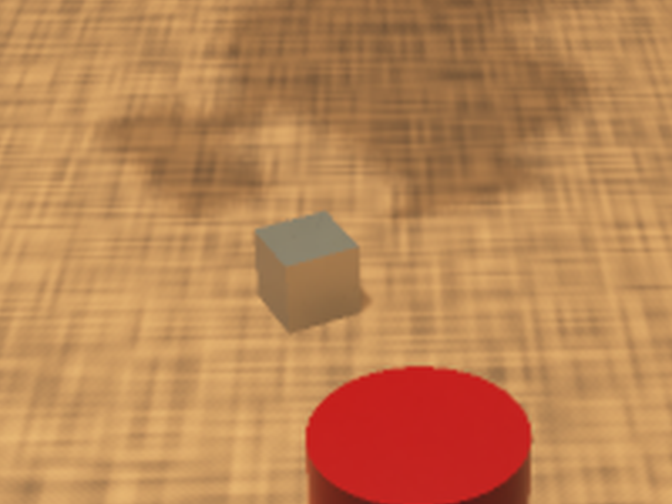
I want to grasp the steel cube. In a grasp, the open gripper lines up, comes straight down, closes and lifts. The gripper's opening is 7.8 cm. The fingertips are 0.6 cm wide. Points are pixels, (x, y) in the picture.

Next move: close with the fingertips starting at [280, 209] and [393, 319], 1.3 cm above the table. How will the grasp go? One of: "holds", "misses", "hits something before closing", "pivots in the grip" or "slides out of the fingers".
holds
